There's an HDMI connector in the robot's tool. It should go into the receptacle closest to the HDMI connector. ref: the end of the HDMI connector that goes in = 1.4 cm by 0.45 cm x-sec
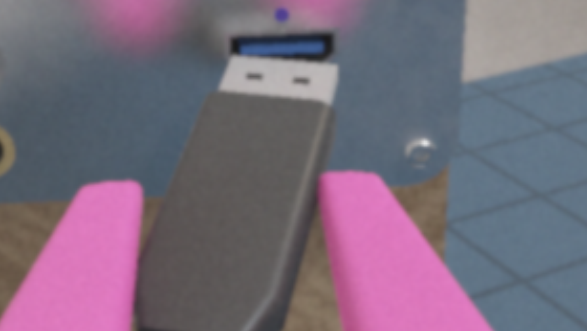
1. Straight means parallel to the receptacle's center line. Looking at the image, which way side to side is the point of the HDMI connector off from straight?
Right

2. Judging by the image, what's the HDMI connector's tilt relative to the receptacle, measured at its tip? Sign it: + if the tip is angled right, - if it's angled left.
17.4°

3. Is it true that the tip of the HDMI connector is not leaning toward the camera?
No

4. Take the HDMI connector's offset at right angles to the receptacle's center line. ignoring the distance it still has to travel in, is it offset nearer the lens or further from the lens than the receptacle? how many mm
further from the lens, 0.8 mm
